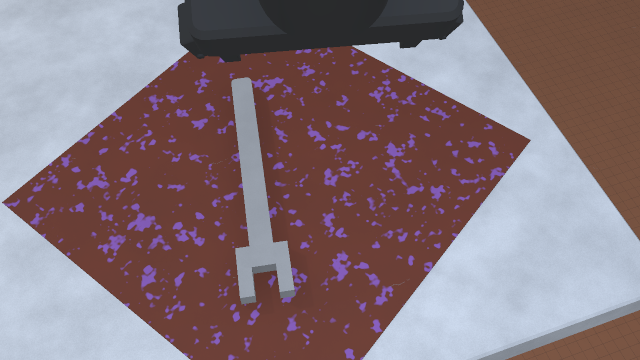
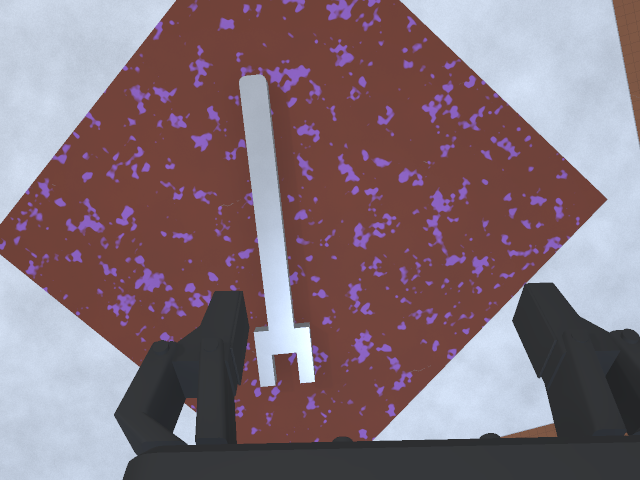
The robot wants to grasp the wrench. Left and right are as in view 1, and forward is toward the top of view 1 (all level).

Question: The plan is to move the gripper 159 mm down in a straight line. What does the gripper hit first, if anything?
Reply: The wrench
